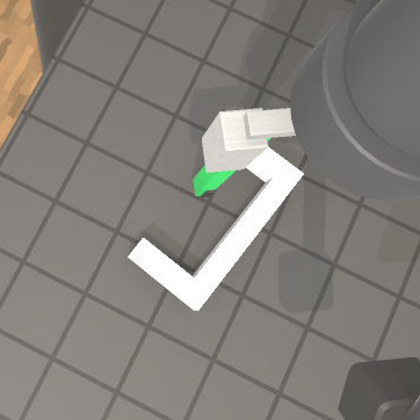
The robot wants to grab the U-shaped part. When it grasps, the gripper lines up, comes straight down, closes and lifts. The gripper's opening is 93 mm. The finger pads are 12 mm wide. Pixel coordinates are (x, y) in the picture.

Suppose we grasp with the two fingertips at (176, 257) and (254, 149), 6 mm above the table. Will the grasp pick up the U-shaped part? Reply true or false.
false
